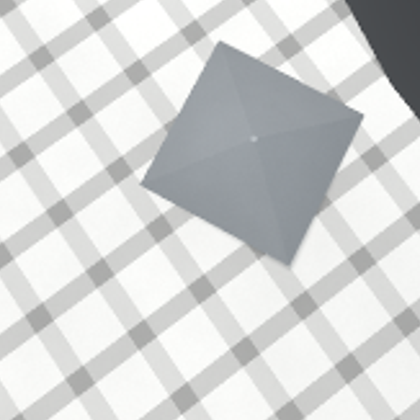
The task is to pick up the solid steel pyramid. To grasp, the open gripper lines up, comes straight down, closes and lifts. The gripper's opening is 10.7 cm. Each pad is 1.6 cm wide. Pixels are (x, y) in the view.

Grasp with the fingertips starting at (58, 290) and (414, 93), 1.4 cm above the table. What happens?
It slips out of the fingers as they lift.
